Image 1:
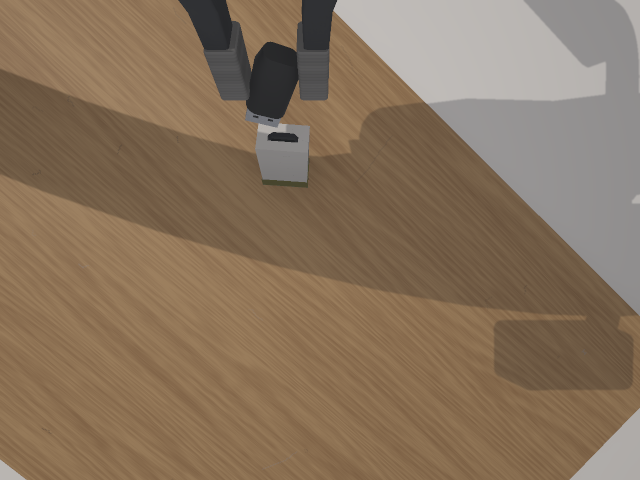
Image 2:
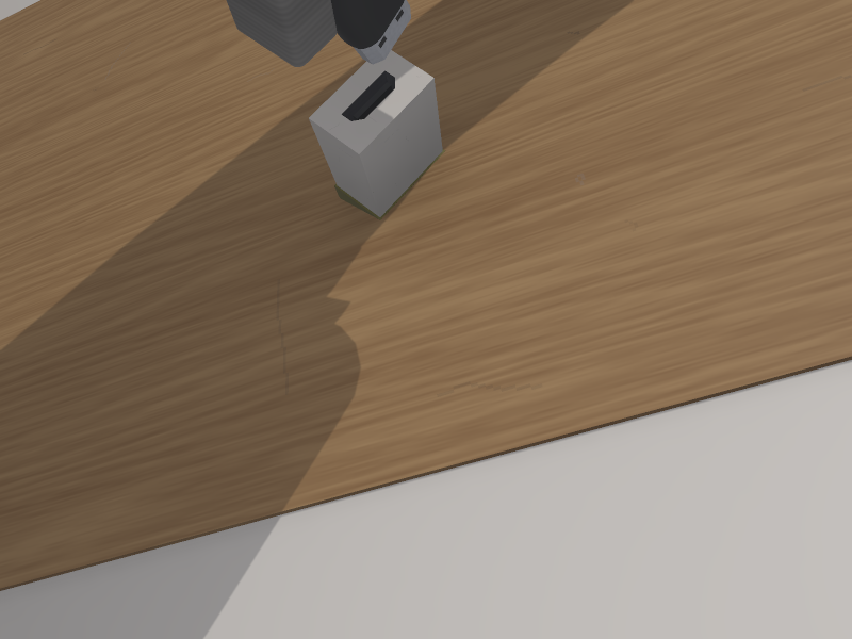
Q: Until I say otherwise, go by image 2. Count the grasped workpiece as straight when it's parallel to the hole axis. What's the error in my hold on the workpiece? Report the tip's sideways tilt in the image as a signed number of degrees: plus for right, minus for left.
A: 15°
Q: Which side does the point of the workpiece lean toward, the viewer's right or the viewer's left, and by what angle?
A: The viewer's right, 15°
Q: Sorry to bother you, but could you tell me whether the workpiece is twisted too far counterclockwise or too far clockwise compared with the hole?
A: Counterclockwise
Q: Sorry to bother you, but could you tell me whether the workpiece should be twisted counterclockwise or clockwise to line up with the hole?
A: Clockwise
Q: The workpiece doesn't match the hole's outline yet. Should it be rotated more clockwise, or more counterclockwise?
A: It should be rotated more clockwise.
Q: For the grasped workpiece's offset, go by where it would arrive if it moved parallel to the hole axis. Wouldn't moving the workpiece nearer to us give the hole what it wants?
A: Yes
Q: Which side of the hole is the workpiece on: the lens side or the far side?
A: the far side
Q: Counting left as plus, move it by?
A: 6.8 mm
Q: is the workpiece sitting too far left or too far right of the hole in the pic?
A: too far right
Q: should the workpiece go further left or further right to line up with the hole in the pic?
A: further left
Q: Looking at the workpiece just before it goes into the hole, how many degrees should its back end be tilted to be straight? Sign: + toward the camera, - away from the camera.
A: -10°
